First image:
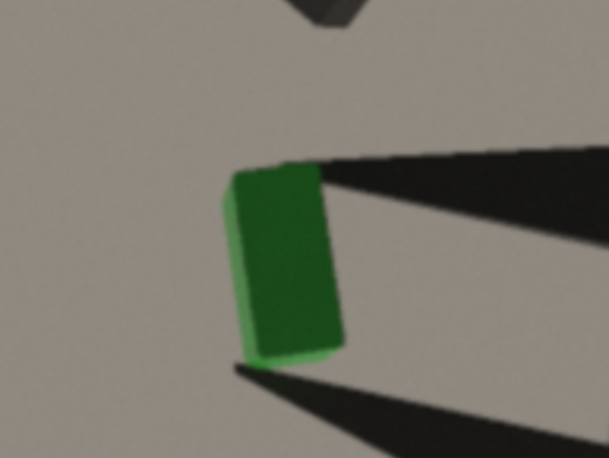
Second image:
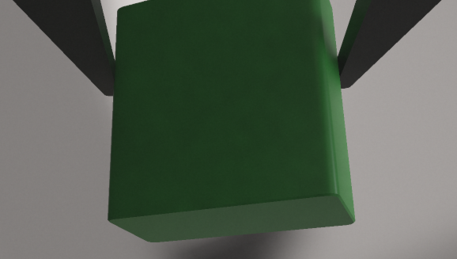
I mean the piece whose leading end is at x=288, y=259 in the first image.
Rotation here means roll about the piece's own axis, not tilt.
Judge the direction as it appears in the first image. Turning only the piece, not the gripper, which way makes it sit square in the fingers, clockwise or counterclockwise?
clockwise
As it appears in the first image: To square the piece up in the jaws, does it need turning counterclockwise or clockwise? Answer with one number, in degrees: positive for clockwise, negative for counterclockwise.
20
